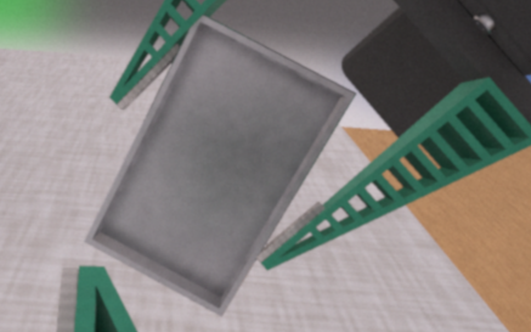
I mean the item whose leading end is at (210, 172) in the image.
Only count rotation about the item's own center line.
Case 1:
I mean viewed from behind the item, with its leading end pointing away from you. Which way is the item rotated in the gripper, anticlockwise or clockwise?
Clockwise
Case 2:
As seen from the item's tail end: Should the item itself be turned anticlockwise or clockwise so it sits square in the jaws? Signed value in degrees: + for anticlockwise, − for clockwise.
19
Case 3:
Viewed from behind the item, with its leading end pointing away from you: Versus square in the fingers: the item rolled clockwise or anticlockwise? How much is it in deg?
19° clockwise
